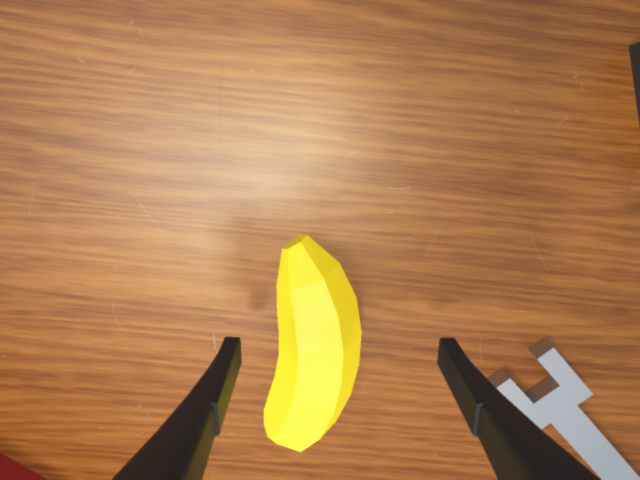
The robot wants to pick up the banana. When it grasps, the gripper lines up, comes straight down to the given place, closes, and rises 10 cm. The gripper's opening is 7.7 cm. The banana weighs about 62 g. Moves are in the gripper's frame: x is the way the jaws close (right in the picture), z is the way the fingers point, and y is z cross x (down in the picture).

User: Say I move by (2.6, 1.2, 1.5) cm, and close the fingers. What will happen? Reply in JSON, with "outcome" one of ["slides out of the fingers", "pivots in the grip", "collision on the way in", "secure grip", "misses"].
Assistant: {"outcome": "collision on the way in"}

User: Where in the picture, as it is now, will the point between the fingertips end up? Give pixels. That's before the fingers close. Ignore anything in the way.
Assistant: (397, 355)
